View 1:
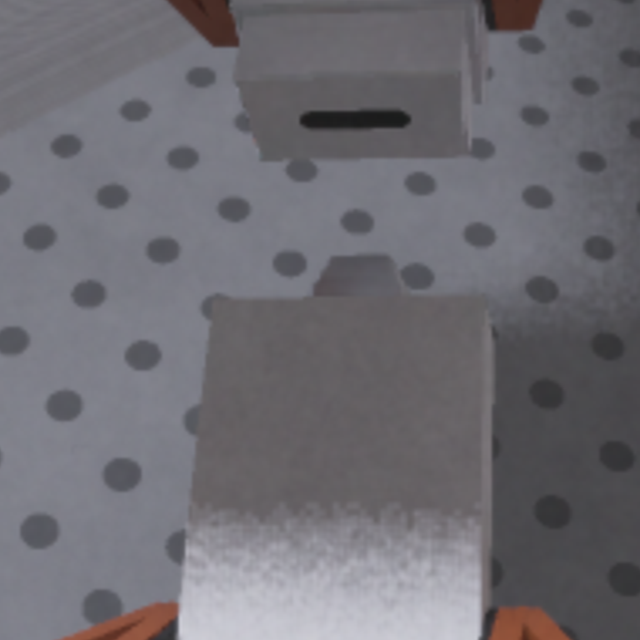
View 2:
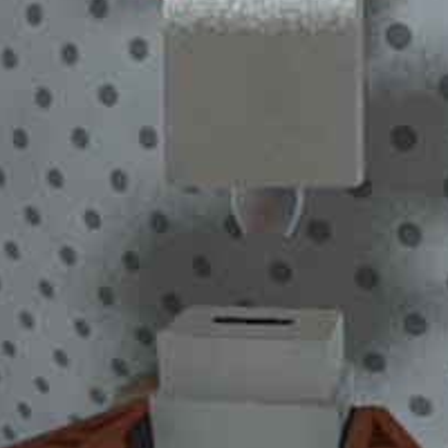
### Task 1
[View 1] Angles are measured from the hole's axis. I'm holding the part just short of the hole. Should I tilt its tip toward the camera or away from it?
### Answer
Away from the camera.
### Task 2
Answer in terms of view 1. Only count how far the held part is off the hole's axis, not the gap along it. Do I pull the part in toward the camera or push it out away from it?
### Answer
Pull it in toward the camera, 11.5 mm.
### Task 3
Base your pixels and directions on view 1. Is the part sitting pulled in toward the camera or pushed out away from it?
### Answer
Pushed out away from the camera, 11.5 mm.
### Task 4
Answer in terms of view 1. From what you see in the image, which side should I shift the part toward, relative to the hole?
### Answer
The left
